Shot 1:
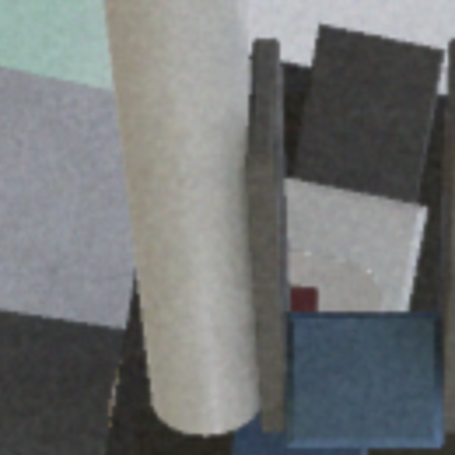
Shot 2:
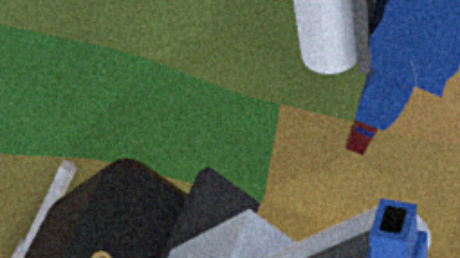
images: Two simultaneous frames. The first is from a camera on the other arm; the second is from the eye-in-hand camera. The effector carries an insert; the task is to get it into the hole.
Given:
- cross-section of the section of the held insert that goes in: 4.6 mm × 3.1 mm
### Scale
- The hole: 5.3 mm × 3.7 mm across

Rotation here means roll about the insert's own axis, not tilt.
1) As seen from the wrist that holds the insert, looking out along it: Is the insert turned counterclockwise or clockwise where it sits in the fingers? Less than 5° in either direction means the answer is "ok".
Clockwise
